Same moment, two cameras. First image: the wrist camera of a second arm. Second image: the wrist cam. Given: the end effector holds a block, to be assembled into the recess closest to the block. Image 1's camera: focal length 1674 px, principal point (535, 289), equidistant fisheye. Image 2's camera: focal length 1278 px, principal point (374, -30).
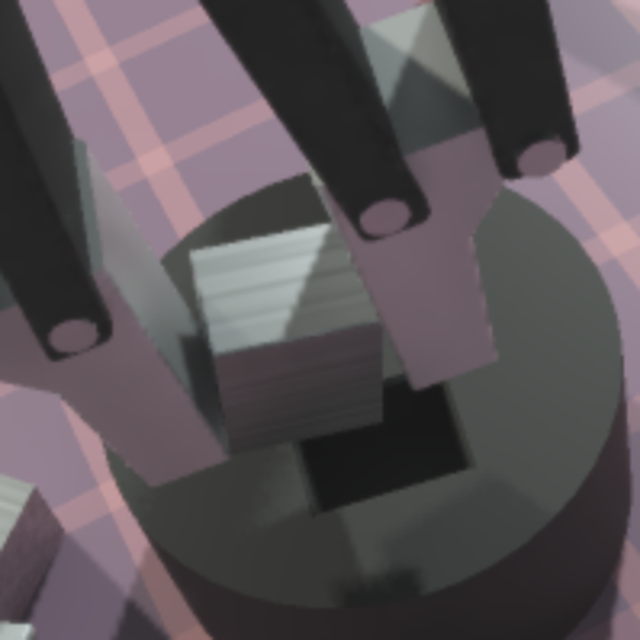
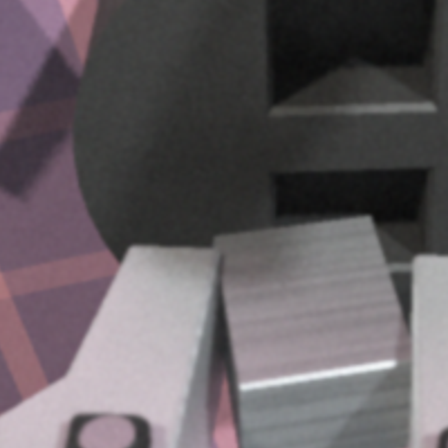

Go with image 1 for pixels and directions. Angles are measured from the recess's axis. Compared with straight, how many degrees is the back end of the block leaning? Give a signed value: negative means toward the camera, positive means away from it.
-5°

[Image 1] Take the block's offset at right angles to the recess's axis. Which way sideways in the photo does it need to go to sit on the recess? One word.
right

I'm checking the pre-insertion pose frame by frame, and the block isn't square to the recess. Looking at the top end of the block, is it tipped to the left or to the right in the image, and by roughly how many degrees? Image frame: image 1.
To the right, about 8°

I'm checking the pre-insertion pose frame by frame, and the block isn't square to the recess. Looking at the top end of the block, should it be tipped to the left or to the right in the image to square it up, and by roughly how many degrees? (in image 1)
To the left, about 8°

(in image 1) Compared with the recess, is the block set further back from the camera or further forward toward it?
Further back

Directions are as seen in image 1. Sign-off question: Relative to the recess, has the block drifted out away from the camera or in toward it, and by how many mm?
Out away from the camera, 2.9 mm
